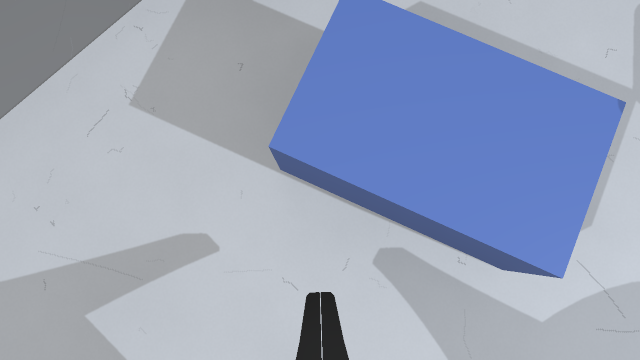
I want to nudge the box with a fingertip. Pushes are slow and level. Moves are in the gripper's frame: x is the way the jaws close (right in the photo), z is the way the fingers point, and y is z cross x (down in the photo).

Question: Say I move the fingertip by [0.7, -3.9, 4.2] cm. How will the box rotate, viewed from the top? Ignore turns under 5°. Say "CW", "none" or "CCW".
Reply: CW

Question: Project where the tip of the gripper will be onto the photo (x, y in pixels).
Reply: [339, 87]

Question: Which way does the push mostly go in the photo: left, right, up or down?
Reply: up

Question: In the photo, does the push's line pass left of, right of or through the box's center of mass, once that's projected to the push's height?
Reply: Left of it

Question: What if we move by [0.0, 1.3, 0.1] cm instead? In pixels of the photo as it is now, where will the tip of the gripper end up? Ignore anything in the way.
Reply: [321, 322]

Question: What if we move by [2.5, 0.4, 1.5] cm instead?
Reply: [402, 258]

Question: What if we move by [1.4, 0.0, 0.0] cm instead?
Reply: [373, 295]
